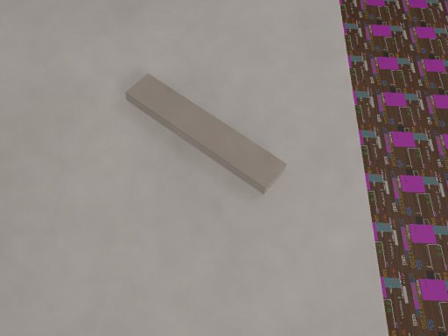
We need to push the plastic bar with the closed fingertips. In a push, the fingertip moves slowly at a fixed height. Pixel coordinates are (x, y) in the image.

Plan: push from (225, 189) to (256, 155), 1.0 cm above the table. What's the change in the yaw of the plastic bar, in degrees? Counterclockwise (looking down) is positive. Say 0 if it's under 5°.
19
